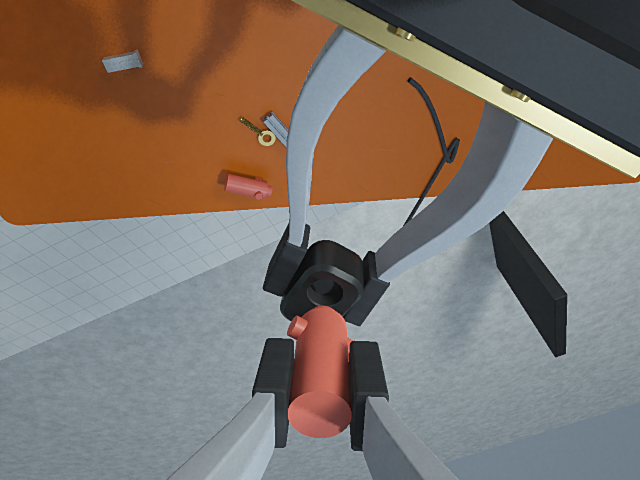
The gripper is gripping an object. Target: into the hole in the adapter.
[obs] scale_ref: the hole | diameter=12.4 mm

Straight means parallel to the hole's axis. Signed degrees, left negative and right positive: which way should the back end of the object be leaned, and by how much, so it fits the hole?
-3°

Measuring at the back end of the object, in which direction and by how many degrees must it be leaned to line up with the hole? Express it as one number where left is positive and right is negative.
+3°

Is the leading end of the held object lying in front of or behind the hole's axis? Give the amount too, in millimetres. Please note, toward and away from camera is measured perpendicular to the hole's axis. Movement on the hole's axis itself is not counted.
Behind, 6.2 mm

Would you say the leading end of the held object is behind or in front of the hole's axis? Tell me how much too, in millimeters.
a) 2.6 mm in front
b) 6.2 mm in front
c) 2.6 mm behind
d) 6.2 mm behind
d

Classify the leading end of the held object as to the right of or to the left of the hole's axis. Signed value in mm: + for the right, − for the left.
-0.1

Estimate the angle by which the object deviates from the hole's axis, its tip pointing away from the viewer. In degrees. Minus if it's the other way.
11
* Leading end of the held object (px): (322, 318)
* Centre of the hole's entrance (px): (325, 293)
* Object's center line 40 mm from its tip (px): (319, 407)
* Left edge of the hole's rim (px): (308, 291)
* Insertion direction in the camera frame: [0.08, -0.58, 0.81]
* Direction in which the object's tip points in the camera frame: [0.02, -0.41, 0.91]
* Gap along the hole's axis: 6.2 mm
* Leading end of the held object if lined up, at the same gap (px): (324, 306)
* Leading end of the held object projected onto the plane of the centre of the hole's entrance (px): (324, 306)
